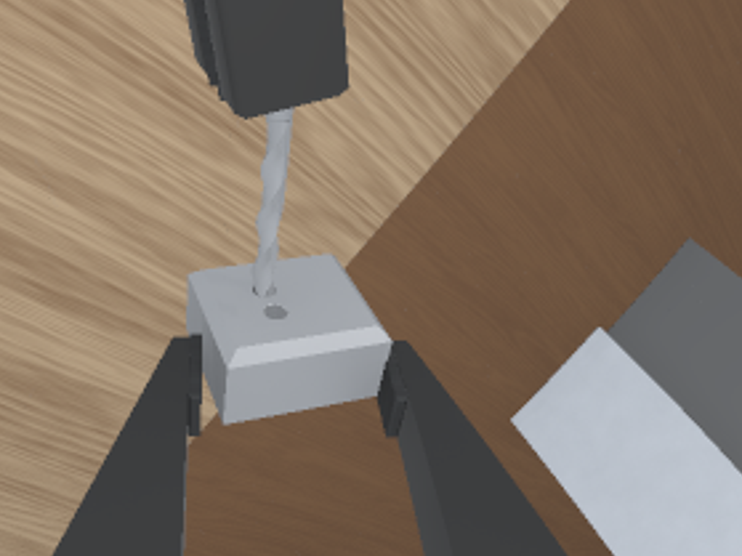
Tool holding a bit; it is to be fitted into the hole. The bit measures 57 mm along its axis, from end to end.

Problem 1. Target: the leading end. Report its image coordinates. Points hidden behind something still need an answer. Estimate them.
[260, 290]

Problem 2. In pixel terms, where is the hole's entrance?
[275, 311]

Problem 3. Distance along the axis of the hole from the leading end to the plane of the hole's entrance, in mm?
5.8 mm

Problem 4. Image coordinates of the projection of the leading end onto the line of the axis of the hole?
[278, 286]

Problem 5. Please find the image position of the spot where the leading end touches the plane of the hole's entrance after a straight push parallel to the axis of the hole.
[257, 316]

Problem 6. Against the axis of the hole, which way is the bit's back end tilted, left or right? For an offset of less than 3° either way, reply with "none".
none

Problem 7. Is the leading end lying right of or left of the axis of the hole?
left

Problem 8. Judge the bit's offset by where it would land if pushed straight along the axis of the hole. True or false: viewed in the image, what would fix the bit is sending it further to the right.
True

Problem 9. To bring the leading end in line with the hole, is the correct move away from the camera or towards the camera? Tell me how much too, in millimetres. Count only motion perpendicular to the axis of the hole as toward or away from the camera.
away, 1.9 mm

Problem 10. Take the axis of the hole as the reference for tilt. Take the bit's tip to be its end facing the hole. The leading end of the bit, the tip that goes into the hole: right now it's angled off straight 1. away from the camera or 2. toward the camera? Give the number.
2

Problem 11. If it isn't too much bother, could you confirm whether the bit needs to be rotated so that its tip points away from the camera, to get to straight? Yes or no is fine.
Yes

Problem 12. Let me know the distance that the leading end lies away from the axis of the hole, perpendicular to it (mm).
3.6 mm
